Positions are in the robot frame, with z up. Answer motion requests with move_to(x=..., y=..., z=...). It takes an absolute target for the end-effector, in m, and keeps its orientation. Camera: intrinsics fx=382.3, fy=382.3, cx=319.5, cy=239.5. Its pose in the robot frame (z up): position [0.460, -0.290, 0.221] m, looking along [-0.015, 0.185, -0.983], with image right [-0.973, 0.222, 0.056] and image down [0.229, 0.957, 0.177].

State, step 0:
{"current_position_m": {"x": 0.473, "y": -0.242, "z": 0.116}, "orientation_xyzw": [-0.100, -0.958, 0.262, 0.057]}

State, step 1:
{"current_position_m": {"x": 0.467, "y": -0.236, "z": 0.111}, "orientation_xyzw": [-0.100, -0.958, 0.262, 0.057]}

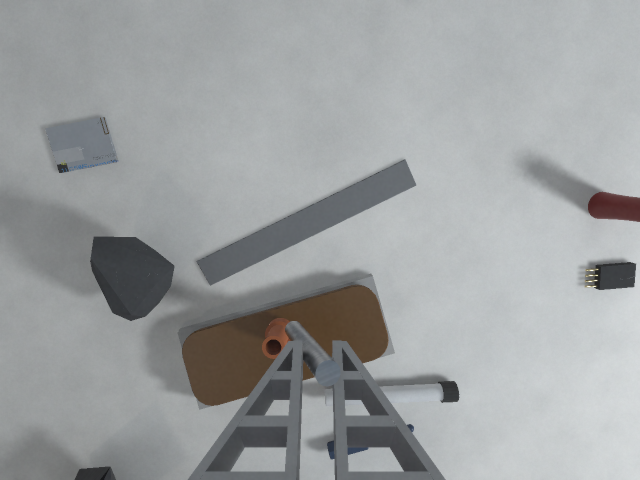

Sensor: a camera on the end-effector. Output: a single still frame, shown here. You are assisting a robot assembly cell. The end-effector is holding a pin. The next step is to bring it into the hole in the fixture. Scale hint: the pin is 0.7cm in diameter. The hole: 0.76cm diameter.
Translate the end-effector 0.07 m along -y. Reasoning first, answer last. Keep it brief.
Now at {"x": 0.467, "y": -0.236, "z": 0.111}
Move by {"x": 0.000, "y": -0.070, "z": 0.000}
x: 0.467 + 0.000 = 0.467
y: -0.236 - 0.070 = -0.306
z: 0.111 + 0.000 = 0.111
Answer: move_to(x=0.467, y=-0.306, z=0.111)
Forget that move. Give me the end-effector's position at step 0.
{"x": 0.473, "y": -0.242, "z": 0.116}
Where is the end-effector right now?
{"x": 0.467, "y": -0.236, "z": 0.111}
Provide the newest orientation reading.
[-0.100, -0.958, 0.262, 0.057]
